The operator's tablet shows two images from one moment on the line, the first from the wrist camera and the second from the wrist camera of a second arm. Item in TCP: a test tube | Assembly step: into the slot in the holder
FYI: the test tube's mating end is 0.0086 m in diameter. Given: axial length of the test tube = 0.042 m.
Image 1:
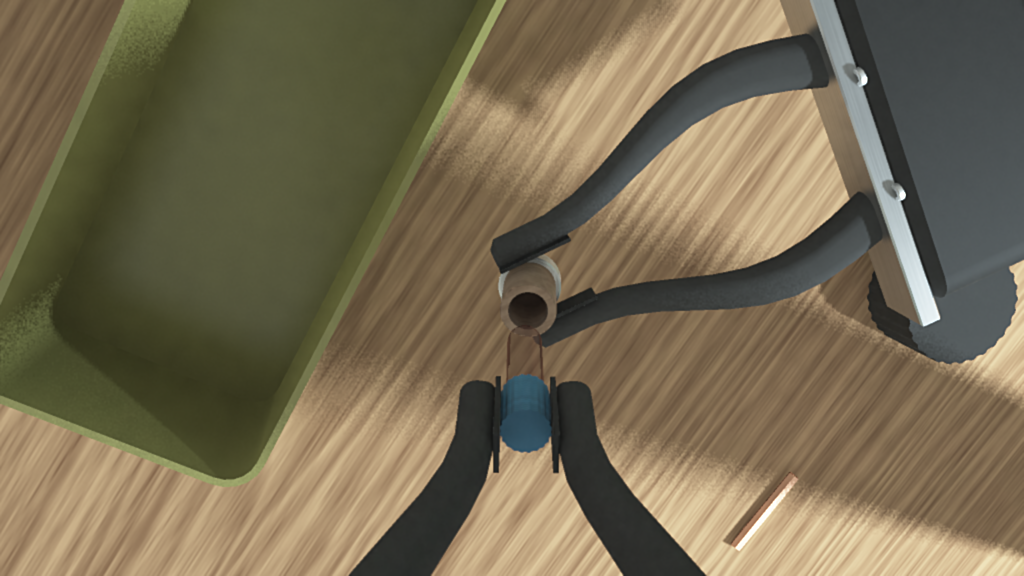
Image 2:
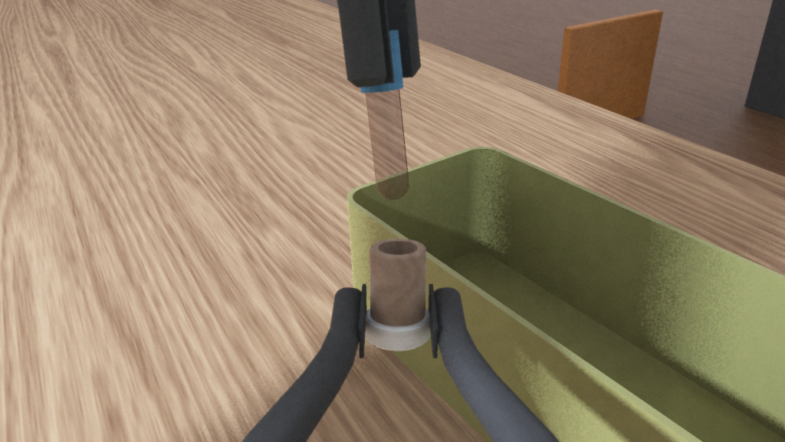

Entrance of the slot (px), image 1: (528, 310)
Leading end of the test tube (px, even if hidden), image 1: (524, 334)
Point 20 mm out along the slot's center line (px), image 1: (526, 339)
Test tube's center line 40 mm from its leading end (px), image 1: (525, 424)
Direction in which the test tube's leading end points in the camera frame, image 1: [0.01, -0.42, 0.91]
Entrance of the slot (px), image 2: (397, 247)
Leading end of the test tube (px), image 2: (394, 199)
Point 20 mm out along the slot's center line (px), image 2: (398, 174)
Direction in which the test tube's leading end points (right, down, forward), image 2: [0.11, 0.95, 0.29]
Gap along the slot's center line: 13.2 mm
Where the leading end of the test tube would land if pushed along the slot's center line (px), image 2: (394, 246)
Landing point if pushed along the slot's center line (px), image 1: (525, 315)
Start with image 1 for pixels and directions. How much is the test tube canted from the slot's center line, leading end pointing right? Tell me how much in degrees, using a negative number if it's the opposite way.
-2.4
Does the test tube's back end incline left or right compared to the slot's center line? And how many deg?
Right, 2.4°
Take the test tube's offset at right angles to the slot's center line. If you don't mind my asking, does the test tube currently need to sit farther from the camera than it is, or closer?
closer
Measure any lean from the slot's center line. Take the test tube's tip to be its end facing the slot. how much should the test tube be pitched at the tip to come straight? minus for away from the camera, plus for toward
-5.8°
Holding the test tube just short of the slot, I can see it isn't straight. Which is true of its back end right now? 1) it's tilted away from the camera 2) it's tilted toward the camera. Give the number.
1
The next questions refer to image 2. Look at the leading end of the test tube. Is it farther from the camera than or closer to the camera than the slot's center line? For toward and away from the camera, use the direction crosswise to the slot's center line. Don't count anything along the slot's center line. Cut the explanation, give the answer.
Farther
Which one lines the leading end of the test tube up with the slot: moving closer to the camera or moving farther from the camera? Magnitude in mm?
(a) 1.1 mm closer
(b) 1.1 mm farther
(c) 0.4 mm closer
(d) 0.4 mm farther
a
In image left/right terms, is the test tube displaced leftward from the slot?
Yes
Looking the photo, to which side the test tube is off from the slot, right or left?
Left
